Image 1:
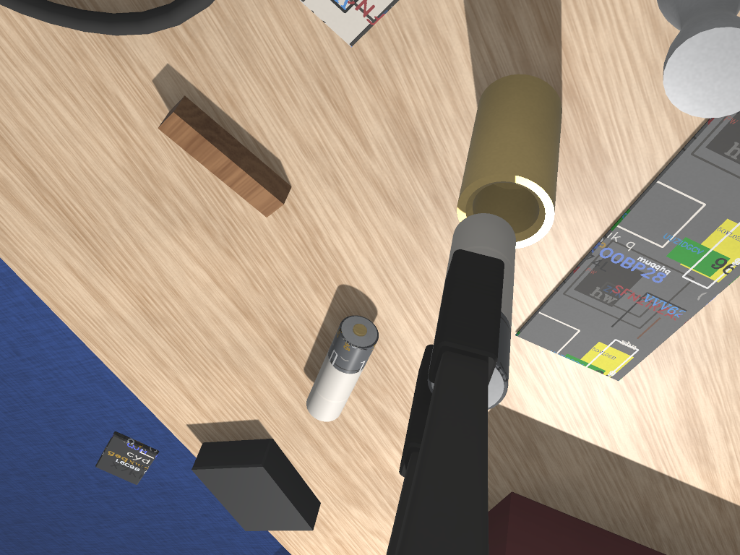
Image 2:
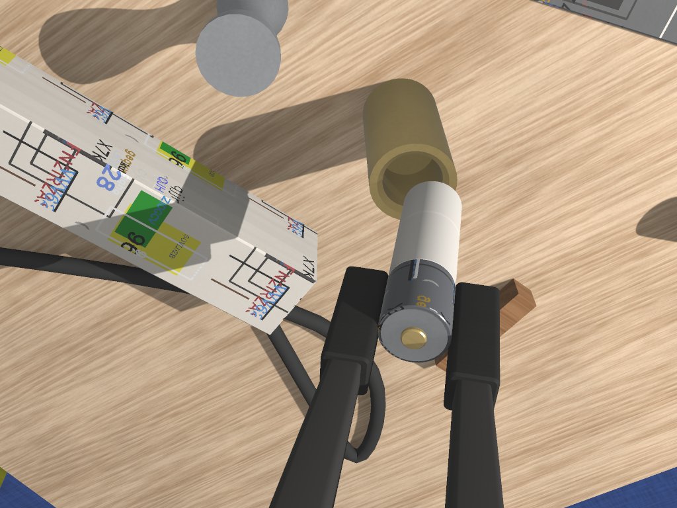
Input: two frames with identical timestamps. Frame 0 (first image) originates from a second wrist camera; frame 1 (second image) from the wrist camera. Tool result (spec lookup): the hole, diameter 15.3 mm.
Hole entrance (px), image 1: [505, 213]
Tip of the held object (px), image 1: [484, 239]
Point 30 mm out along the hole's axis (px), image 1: [491, 307]
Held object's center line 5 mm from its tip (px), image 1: [482, 251]
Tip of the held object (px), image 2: [432, 205]
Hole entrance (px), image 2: [413, 183]
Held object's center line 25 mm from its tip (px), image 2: [424, 262]
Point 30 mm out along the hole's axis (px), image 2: [426, 251]
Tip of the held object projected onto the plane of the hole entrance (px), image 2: [430, 195]
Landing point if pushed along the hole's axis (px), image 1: [486, 224]
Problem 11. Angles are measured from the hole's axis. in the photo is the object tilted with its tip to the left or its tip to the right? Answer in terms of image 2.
right
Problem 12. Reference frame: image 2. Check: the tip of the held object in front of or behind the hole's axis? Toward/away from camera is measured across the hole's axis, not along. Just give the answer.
Behind
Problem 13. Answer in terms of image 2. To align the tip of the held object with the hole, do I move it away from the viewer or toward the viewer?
Toward
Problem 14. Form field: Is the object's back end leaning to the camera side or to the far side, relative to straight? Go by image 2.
The back end leans 3° to the camera side.
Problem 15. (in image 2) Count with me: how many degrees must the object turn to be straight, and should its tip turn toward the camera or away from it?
3 degrees, toward the camera.
